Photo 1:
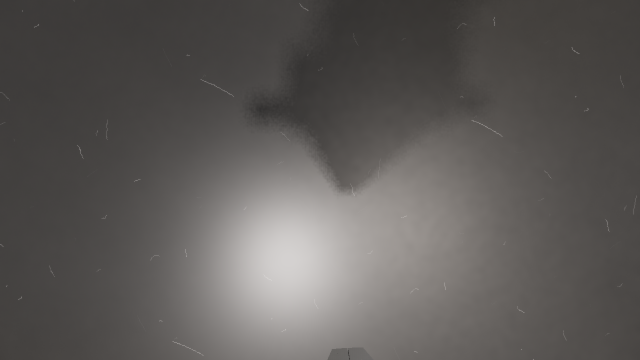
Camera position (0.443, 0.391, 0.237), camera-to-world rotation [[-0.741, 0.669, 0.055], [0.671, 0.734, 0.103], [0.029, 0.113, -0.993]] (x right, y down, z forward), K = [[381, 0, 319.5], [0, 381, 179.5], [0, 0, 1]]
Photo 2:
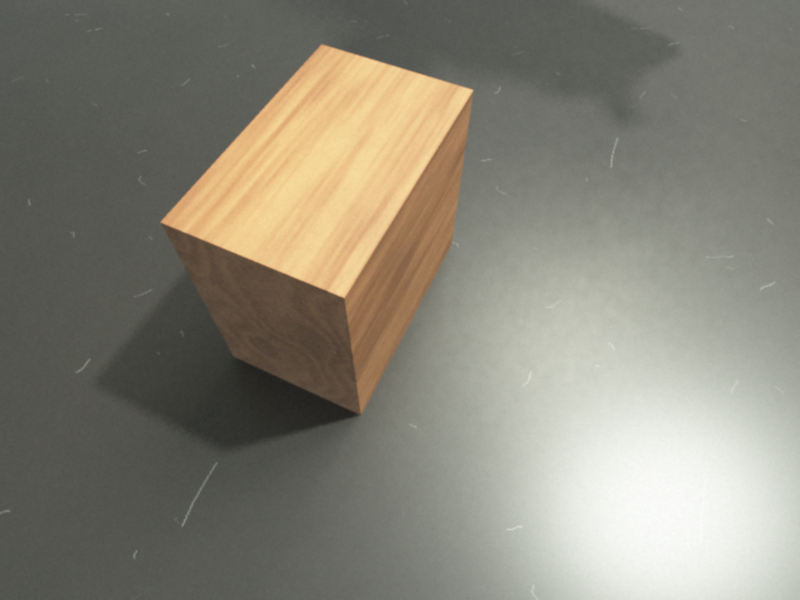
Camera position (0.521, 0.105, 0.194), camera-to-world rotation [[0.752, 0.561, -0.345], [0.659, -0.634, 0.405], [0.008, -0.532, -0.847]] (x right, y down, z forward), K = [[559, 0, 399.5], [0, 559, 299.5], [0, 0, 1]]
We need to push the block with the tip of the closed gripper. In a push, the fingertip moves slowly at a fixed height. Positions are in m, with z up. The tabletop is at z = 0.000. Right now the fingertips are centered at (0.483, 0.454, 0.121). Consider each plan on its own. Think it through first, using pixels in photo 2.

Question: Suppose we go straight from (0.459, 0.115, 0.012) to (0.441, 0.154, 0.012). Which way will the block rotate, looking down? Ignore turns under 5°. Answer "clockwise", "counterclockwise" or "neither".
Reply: Center of mass: (342, 236)
Path: (270, 472) to (319, 355)
Looking along the push, its line passes 0.001 m right of the center of mass.
That leaves almost no lever to turn it.
Answer: neither

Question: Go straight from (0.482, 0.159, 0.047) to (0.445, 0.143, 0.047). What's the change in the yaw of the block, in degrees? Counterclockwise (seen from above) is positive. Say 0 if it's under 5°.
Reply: Center of mass: (342, 236)
Path: (419, 374) to (289, 336)
Looking along the push, its line passes 0.046 m left of the center of mass.
Pushing on the left turns it clockwise.
Answer: -28

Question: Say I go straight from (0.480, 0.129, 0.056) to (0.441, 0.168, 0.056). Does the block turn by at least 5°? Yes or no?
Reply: Center of mass: (342, 236)
Path: (336, 437) to (335, 260)
Looking along the push, its line passes 0.001 m left of the center of mass.
That leaves almost no lever to turn it.
Answer: No

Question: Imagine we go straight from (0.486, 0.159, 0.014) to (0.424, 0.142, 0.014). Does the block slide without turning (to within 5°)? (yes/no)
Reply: Center of mass: (342, 236)
Path: (426, 424) to (261, 350)
Looking along the push, its line passes 0.041 m left of the center of mass.
Pushing on the left turns it clockwise.
Answer: no
